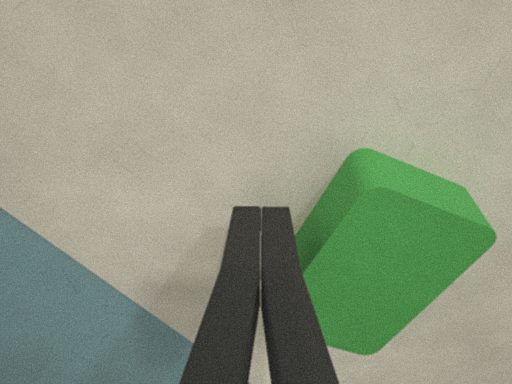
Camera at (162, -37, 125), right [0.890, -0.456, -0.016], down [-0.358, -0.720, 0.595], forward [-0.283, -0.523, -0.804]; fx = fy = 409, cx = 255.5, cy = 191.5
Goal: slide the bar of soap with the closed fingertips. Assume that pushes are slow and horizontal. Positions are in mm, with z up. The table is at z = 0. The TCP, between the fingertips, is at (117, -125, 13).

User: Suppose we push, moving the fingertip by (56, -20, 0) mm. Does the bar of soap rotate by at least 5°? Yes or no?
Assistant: Yes

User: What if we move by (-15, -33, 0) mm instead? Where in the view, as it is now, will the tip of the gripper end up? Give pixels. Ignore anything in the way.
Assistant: (264, 292)

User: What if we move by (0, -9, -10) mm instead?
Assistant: (271, 225)

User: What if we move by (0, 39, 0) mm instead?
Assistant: (205, 144)
